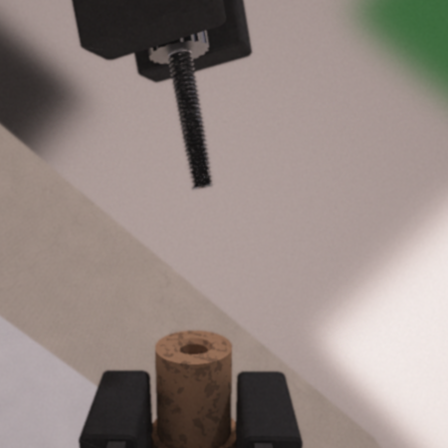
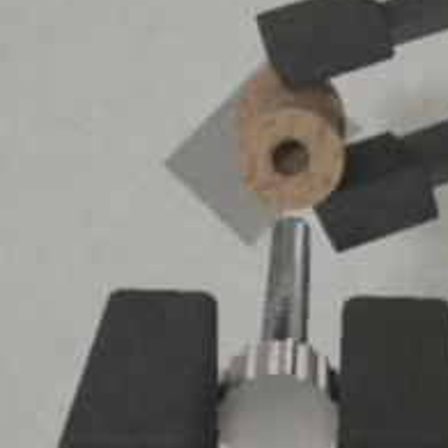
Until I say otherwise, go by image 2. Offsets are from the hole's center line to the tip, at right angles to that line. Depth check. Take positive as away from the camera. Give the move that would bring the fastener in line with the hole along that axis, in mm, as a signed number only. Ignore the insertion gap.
+2

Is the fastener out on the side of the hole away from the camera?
No

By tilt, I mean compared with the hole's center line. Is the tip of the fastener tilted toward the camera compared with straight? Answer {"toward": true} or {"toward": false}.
{"toward": true}

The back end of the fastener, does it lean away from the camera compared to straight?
Yes

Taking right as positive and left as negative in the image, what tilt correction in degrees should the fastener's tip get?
-2°
